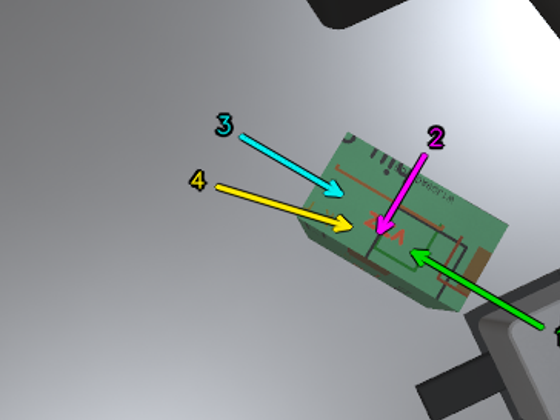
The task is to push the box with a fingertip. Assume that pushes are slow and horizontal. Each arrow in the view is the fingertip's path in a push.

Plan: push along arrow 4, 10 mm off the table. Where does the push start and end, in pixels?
From (217, 186) to (349, 226)

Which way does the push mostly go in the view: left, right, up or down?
right

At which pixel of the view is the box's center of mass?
(393, 232)

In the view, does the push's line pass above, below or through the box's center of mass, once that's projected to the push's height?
Through it

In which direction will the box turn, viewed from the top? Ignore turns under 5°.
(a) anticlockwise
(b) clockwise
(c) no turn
c
